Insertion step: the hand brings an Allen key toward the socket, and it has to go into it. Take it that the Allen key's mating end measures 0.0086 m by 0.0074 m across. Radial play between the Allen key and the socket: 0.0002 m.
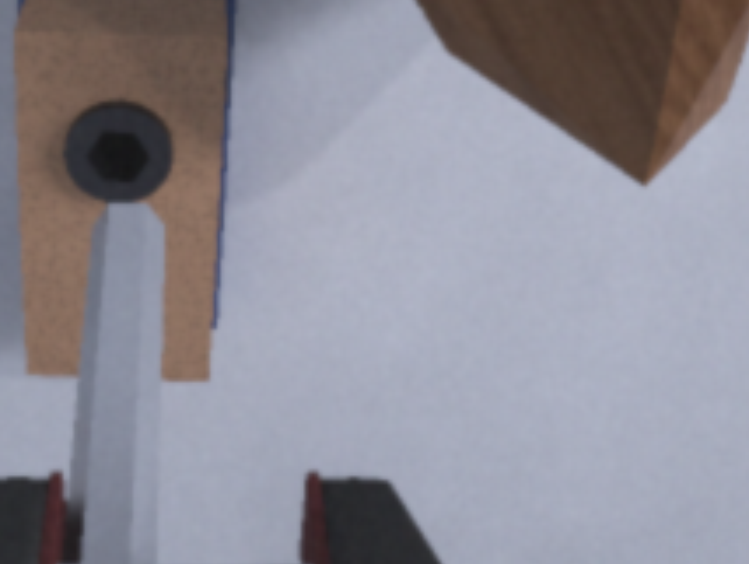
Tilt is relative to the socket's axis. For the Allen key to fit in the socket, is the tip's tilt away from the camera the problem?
No
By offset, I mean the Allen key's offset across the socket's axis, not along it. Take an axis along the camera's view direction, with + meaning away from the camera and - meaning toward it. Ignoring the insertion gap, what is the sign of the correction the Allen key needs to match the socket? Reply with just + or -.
+
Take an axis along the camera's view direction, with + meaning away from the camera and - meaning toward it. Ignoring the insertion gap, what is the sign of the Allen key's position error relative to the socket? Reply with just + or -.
-
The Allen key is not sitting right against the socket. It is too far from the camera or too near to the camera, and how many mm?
Too near to the camera, by 5.5 mm.
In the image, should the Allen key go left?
Yes
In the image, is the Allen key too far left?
No
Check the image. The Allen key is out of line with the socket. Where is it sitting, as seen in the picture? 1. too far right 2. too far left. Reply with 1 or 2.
1
